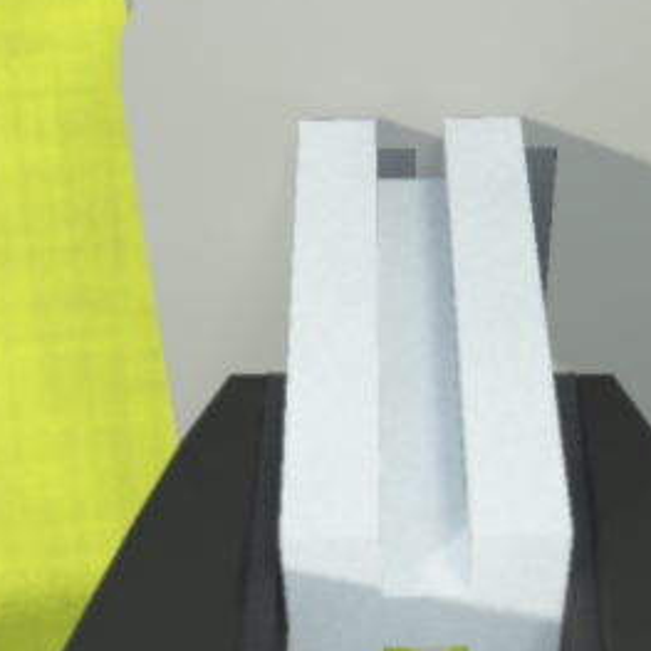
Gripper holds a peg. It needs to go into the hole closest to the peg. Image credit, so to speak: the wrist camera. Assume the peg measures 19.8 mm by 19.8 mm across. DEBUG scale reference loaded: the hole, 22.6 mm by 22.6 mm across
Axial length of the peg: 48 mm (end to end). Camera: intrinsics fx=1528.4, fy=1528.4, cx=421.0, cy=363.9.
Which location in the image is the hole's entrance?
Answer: (434, 242)
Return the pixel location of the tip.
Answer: (410, 205)
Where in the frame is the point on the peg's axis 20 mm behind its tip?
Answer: (416, 352)
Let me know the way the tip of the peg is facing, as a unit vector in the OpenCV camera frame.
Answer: [-0.03, -0.70, 0.71]
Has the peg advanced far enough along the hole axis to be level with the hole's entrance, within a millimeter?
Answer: yes
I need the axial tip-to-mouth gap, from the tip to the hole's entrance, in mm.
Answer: 0.5
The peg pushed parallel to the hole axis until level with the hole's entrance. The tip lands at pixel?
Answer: (410, 201)
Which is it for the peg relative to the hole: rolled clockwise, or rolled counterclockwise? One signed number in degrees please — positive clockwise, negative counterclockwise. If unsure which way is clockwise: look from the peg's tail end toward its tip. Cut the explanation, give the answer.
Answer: 0
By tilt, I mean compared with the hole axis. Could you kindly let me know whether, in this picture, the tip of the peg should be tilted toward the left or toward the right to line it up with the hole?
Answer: The tip should be tilted toward the right.
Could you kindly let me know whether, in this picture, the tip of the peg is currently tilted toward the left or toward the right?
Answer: The tip is tilted toward the left.
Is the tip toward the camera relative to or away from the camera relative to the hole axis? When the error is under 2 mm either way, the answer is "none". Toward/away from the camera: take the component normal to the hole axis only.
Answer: toward
